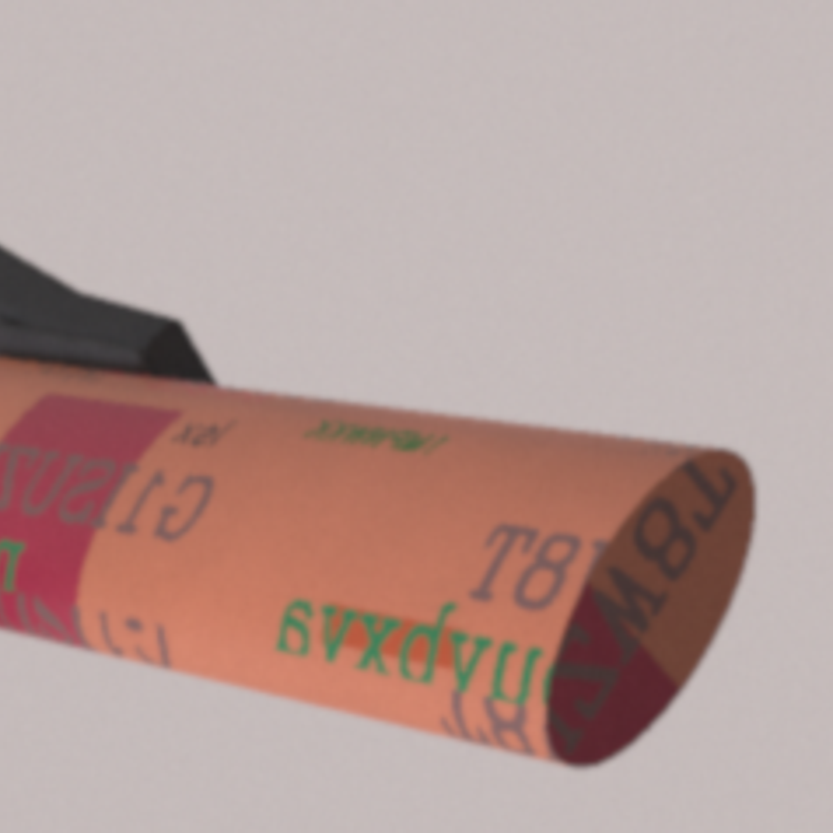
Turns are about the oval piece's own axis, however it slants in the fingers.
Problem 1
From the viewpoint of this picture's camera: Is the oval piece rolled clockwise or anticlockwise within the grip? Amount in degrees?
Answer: 11 deg anticlockwise
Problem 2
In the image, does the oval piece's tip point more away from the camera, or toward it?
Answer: toward
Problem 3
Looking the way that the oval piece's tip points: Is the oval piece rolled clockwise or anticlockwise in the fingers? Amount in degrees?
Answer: 11 deg clockwise
